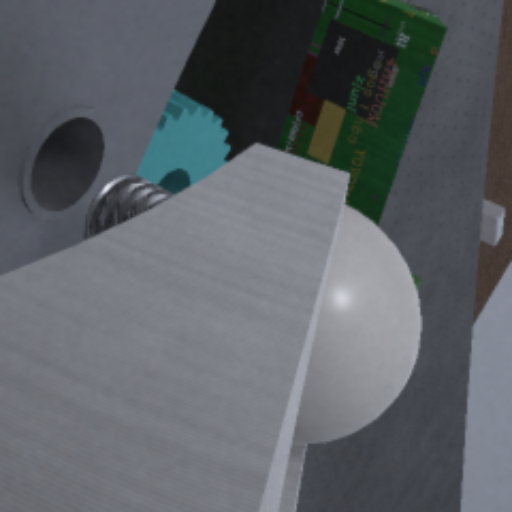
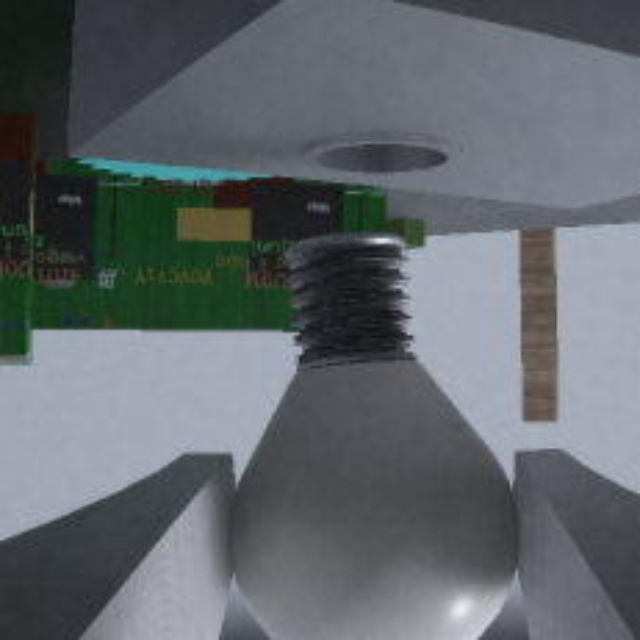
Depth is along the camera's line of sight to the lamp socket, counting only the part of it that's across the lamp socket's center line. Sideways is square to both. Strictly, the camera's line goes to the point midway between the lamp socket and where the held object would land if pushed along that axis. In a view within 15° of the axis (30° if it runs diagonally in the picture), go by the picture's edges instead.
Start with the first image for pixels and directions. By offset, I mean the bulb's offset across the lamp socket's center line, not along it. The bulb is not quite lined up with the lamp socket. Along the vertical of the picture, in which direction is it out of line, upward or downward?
Downward

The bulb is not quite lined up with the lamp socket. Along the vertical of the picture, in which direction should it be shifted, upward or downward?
Upward

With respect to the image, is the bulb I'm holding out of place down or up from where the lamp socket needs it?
down

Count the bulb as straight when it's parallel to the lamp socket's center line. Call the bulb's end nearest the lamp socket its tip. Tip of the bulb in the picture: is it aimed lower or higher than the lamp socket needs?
lower

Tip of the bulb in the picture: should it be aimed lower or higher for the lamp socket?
higher

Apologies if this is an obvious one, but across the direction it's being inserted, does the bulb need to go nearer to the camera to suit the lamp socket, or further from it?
nearer

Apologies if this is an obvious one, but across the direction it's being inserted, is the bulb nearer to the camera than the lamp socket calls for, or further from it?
further

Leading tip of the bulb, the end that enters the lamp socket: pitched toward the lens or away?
Away

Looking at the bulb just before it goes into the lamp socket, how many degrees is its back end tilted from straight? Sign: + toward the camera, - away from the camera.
+6°

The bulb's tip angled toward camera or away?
away
